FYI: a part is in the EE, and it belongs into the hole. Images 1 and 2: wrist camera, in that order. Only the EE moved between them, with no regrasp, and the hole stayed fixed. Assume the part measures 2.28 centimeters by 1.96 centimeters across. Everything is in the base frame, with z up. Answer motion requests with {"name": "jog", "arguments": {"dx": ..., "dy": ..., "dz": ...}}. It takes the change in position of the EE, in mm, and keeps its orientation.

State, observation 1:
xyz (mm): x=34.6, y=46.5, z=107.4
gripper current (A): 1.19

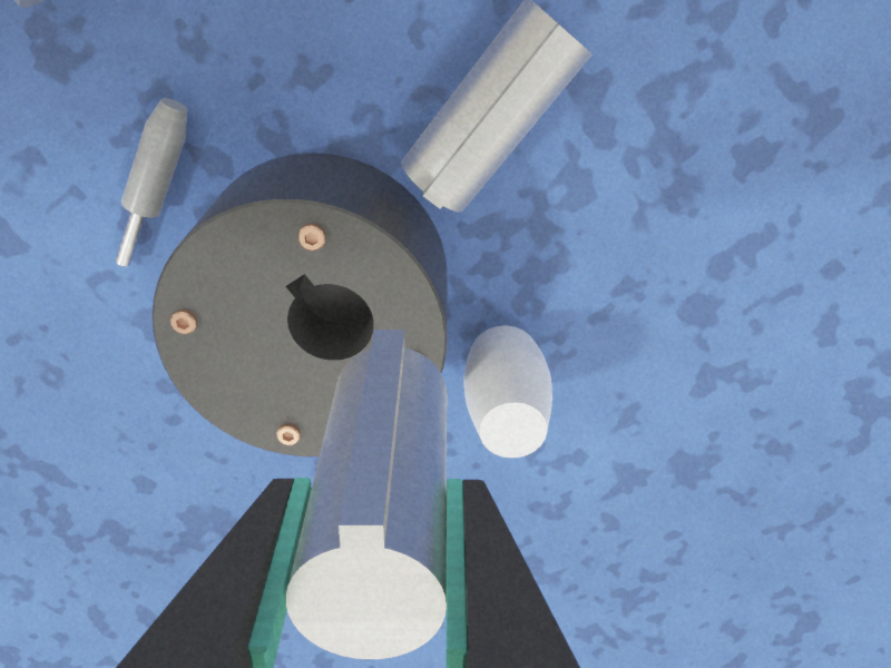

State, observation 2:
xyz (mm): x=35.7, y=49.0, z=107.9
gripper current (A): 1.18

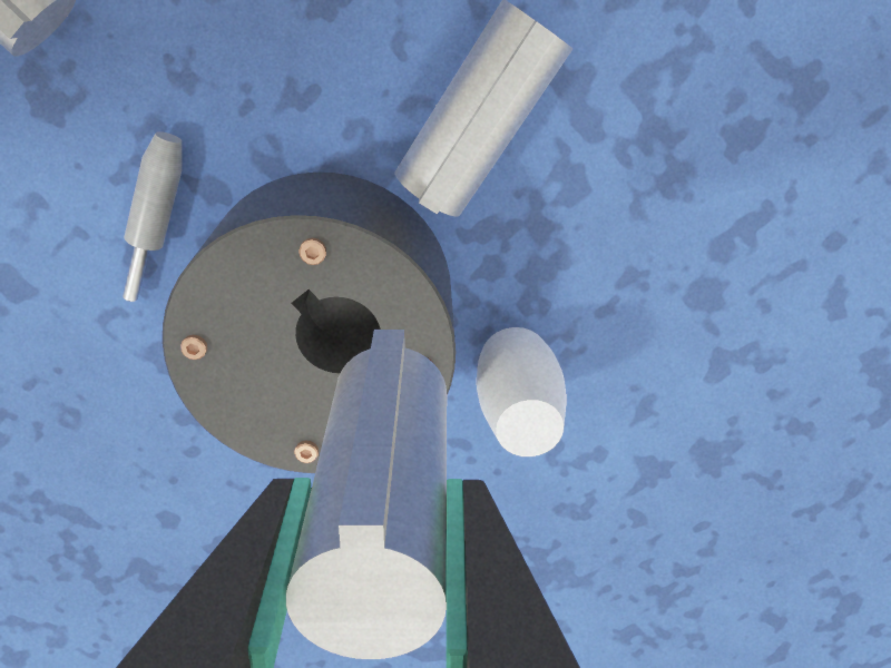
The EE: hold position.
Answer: {"name": "jog", "arguments": {"dx": 0.0, "dy": 0.0, "dz": 0.0}}
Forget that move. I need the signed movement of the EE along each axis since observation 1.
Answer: x=1.1, y=2.5, z=0.5
